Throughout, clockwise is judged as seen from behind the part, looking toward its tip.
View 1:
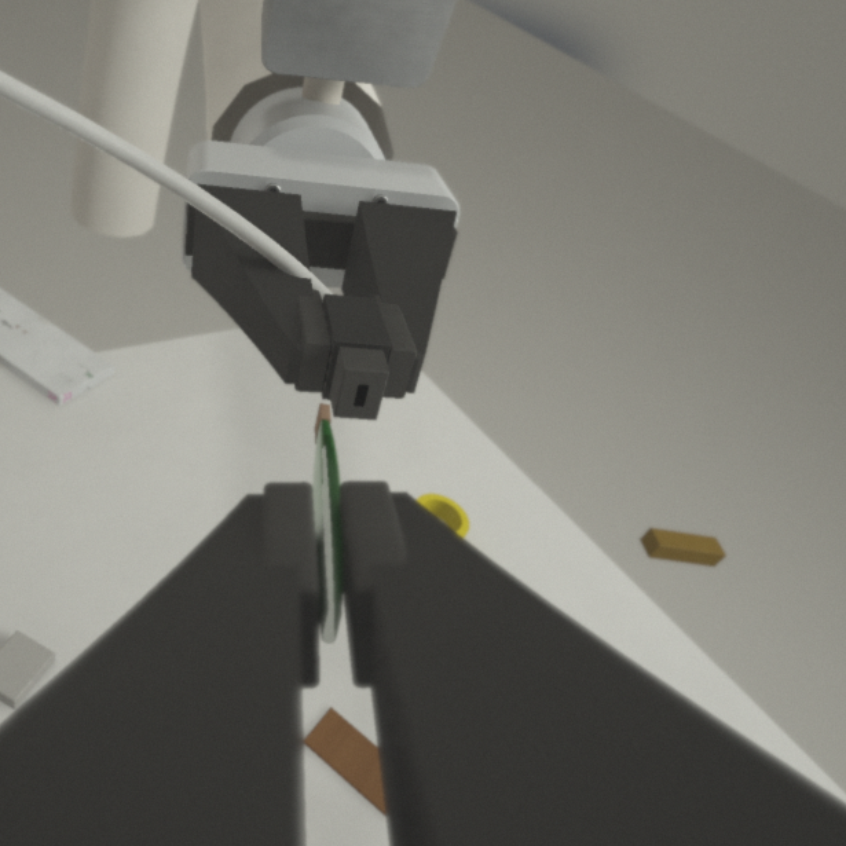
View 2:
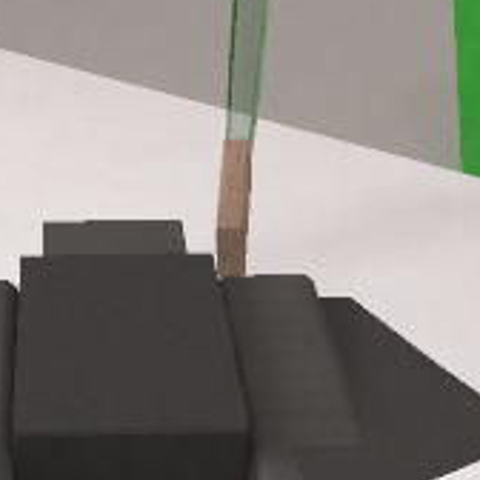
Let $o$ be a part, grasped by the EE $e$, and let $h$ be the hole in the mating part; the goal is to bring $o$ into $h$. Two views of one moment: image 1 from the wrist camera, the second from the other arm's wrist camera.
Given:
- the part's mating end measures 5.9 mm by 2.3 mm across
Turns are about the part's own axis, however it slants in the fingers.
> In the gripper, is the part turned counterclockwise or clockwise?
Clockwise
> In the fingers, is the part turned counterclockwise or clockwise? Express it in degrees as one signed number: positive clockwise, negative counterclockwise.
12
